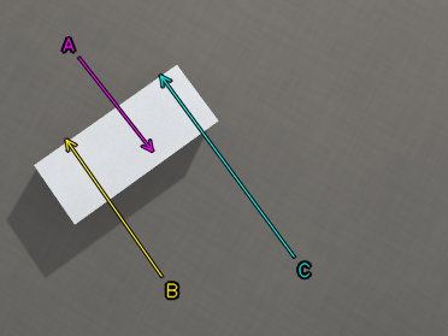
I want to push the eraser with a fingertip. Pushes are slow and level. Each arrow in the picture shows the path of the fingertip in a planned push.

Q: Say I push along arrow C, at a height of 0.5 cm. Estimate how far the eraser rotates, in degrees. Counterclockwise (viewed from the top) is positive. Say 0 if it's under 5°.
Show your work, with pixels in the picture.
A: The push goes from (294, 257) to (160, 76).
In the picture, it goes mostly up.
The center of mass is at (125, 144).
The push's line passes right of the center of mass.
Pushing up, right of the center of mass, turns it counterclockwise.
Answer: 39
